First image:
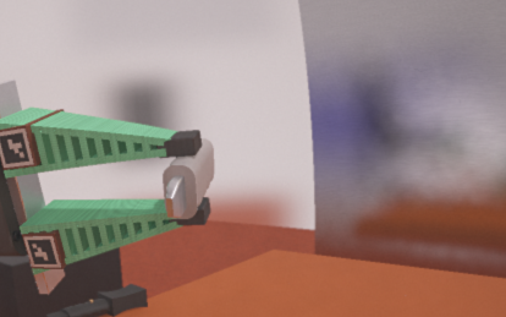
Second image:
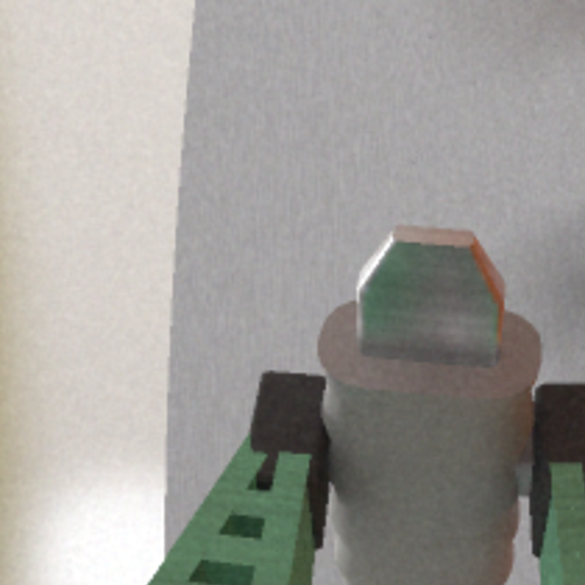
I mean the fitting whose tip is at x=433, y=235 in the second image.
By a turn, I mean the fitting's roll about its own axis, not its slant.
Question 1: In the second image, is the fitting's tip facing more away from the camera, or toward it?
toward
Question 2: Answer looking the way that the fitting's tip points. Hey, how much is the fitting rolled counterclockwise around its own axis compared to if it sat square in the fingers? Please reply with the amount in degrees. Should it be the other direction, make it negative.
+4
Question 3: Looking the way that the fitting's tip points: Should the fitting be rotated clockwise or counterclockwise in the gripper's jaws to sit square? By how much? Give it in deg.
clockwise, 4°
